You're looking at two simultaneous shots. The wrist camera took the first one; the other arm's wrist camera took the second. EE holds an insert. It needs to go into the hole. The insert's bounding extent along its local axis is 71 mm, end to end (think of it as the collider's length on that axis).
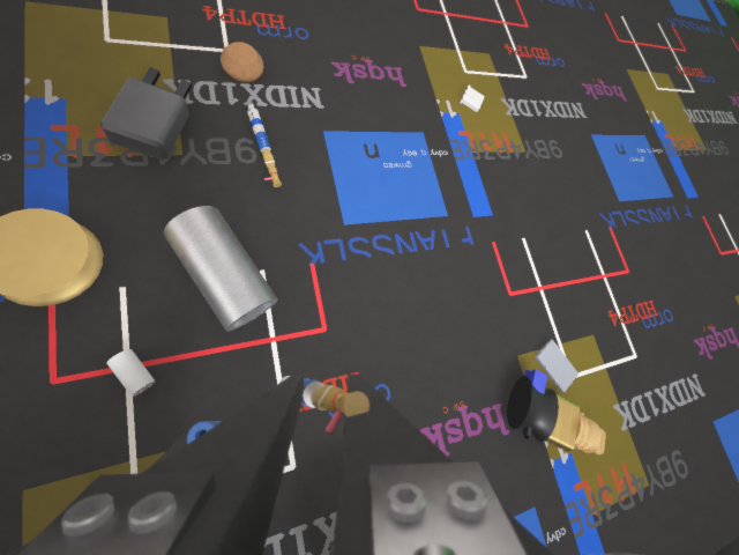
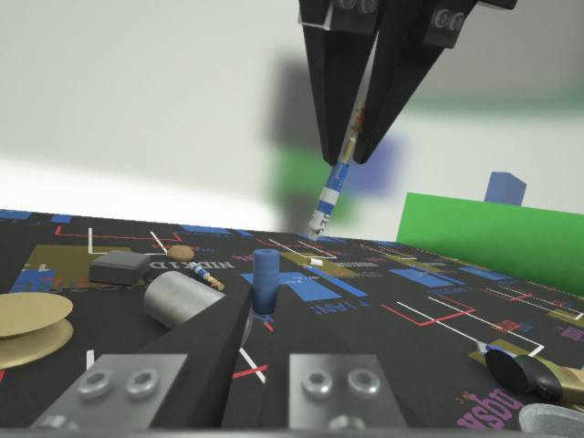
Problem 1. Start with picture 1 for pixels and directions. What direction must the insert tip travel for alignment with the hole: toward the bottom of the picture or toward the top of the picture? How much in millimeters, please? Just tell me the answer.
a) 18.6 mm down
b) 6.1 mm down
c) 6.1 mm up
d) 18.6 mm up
a

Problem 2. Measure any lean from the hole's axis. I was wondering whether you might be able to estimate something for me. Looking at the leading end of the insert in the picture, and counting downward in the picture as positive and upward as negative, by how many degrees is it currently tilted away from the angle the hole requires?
-8°

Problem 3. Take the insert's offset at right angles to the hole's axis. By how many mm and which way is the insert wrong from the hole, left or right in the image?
29.4 mm right

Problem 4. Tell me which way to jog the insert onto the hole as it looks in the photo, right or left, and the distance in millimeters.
Left, 29.4 millimeters
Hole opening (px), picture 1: [201, 436]
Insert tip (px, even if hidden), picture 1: [285, 385]
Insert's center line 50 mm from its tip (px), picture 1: [326, 397]
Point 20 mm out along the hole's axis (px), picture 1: [183, 438]
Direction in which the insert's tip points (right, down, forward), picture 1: [-0.45, 0.21, 0.87]
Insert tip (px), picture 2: [312, 239]
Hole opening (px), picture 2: [266, 251]
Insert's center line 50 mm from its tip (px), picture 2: [350, 144]
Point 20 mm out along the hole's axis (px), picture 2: [267, 200]
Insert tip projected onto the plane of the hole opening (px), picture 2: [312, 241]
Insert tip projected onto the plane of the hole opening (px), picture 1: [285, 386]
